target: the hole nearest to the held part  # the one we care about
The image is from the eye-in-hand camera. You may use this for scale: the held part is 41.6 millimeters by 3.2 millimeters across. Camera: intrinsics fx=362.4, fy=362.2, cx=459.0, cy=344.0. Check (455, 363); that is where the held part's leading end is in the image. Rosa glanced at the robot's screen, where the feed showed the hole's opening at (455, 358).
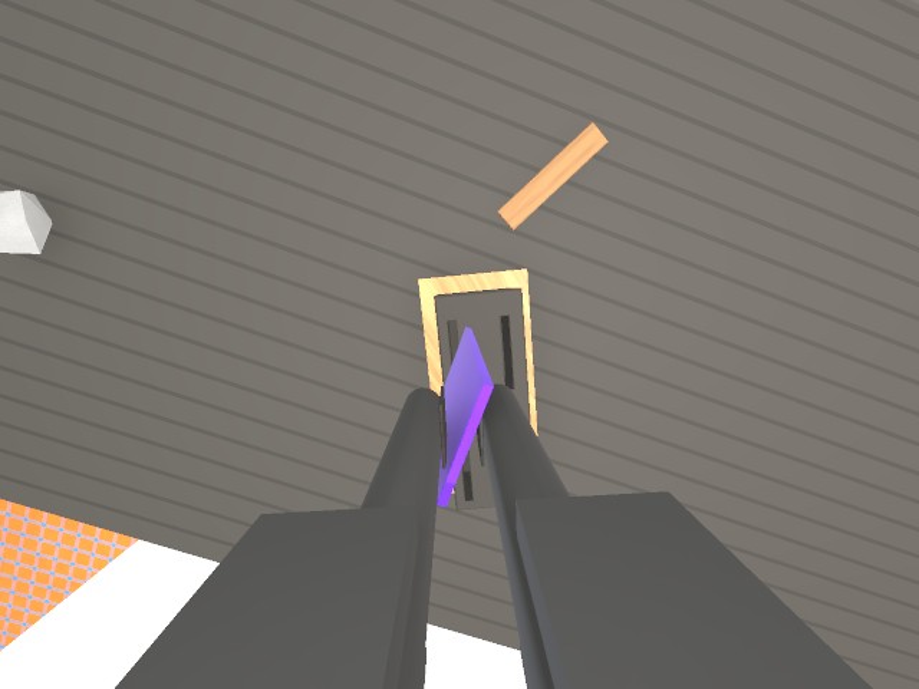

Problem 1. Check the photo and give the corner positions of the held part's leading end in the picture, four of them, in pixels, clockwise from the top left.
(465, 326), (471, 328), (445, 398), (440, 396)

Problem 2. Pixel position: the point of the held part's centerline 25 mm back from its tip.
(456, 377)

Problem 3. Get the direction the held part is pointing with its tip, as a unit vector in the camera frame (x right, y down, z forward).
[-0.04, -0.22, 0.97]

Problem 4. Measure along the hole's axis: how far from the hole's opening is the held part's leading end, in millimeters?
Can't tell exactly from nearly end-on: probably 5 to 27 mm. A look from the side would settle it.

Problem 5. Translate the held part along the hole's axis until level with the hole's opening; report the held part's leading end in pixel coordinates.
(455, 358)

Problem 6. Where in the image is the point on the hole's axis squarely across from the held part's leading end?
(455, 363)

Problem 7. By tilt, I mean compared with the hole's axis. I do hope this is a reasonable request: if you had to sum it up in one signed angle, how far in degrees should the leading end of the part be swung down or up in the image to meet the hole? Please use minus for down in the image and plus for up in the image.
-4°

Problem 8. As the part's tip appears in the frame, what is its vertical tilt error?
Tip tilted up

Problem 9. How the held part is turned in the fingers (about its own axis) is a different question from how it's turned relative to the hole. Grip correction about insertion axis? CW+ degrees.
-22°

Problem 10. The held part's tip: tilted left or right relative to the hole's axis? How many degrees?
1° left

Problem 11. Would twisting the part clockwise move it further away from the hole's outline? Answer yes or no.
Yes

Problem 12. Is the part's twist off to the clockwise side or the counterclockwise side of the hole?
clockwise
